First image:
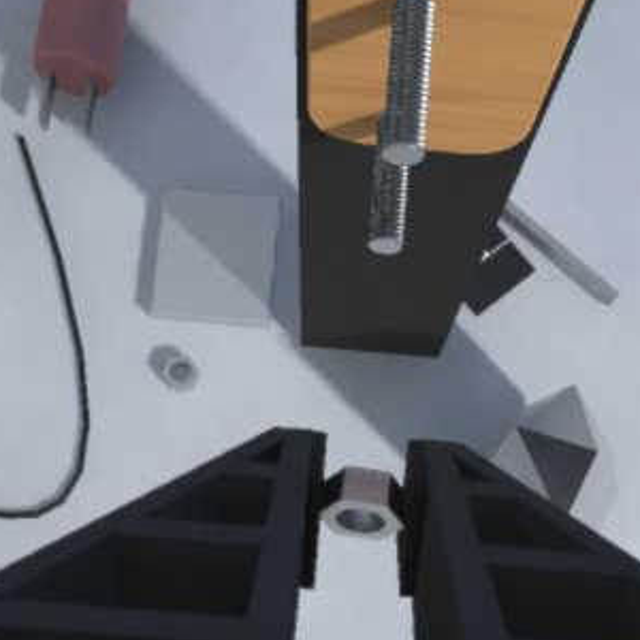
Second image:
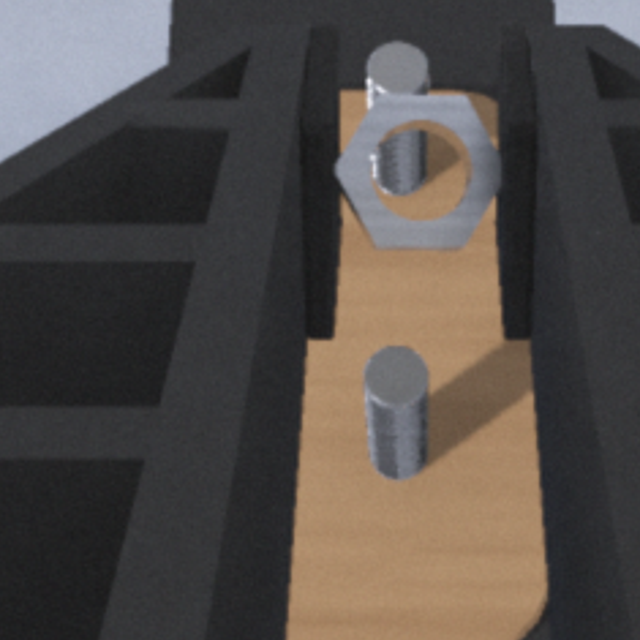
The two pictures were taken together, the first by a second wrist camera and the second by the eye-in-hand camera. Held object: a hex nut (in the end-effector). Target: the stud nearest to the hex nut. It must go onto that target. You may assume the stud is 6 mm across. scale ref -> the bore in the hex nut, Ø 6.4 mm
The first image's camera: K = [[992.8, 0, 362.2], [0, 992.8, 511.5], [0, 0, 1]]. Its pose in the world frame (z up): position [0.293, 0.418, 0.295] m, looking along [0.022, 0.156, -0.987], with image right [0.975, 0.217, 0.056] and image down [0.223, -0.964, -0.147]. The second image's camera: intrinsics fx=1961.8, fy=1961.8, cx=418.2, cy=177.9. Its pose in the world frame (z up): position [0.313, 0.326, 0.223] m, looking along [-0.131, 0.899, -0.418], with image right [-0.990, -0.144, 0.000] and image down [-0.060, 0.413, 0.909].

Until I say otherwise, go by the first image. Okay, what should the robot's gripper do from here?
Swing the hex nut's back end 2.6° right and 19.4° away from the camera, pivoting on its leading end. Move the hex nut 1.7 mm right and 2.5 mm away from the camera. Then slide it straight on.
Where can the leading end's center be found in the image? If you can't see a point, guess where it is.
(365, 486)
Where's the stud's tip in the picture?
(402, 155)
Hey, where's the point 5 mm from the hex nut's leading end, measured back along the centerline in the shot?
(360, 520)
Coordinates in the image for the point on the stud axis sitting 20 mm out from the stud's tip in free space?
(392, 294)
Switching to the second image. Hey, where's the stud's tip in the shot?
(396, 375)
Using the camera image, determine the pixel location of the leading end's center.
(416, 178)
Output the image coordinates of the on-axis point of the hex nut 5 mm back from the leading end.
(421, 170)
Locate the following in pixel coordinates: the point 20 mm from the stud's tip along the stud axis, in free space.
(393, 292)
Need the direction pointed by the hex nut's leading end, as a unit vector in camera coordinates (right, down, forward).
[-0.06, 0.09, 0.99]
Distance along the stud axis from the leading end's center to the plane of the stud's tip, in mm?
46.9 mm
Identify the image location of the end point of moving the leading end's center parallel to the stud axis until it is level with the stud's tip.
(417, 402)
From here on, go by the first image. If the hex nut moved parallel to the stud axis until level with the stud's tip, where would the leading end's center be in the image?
(390, 145)
